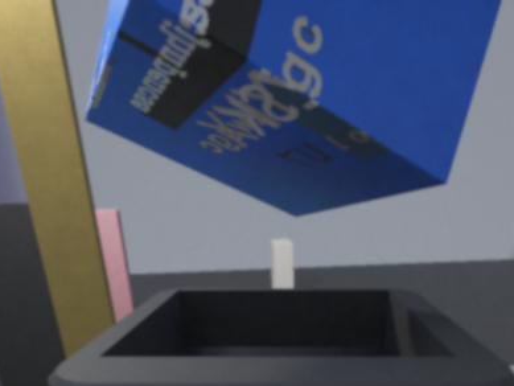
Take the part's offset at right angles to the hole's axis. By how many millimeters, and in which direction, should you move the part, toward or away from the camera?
5.6 mm toward the camera
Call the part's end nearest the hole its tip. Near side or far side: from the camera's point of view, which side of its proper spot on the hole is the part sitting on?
Far side
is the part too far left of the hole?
yes
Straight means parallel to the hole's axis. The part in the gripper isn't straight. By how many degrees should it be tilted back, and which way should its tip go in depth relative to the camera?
17°, tip away from the camera
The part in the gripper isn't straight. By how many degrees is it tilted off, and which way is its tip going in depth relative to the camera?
17°, tip toward the camera
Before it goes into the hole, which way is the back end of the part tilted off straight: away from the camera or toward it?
The back end is tilted 17° away from the camera.
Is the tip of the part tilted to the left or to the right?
The tip is tilted to the left.
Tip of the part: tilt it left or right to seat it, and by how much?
Right by 17°
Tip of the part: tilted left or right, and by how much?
Left by 17°
